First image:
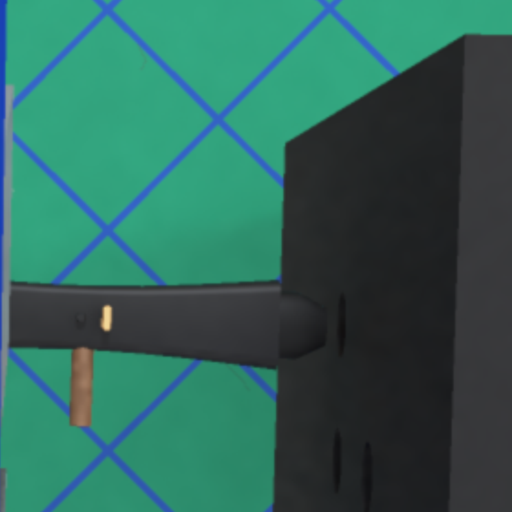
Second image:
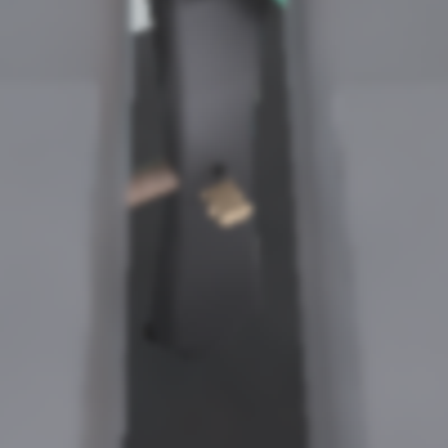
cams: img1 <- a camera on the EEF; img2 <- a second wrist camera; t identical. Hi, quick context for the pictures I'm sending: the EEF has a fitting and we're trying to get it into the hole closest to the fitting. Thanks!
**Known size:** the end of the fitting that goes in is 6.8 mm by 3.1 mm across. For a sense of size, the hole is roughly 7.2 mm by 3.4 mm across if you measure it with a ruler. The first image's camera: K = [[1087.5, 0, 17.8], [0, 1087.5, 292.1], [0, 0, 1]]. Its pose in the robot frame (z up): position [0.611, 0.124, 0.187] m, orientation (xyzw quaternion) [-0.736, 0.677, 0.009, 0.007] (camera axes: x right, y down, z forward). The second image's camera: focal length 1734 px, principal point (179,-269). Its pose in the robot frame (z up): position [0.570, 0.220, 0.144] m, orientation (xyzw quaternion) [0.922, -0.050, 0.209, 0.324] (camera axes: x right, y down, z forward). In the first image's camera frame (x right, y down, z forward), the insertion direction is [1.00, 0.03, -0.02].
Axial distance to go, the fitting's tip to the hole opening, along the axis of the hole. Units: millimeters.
3.0 mm
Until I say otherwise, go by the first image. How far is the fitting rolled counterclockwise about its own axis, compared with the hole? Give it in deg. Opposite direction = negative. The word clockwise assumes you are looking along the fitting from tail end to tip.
2
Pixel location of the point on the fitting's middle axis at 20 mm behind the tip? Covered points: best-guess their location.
(127,319)
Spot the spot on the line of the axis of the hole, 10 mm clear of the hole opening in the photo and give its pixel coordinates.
(246,322)
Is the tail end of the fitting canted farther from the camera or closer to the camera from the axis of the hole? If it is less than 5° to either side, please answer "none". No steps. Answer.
none
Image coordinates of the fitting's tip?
(324,326)
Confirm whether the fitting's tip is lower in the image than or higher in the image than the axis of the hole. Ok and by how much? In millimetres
0.2 mm lower
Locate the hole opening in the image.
(341,325)
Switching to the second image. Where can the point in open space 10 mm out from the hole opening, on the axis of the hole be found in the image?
(182,249)
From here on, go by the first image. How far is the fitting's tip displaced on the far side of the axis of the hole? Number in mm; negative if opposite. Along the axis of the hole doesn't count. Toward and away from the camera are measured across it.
-4.8
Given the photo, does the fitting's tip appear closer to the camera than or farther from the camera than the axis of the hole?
closer
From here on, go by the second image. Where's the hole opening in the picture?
(182,319)
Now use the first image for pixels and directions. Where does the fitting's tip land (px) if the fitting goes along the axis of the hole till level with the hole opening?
(354,327)
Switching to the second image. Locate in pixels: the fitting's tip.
(206,348)
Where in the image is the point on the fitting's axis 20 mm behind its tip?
(207,194)
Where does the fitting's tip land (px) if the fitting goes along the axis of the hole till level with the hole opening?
(206,368)
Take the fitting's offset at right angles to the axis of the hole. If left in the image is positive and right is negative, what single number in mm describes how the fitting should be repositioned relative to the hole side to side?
+2.0 mm
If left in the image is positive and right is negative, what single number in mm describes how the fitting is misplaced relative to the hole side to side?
-2.0 mm
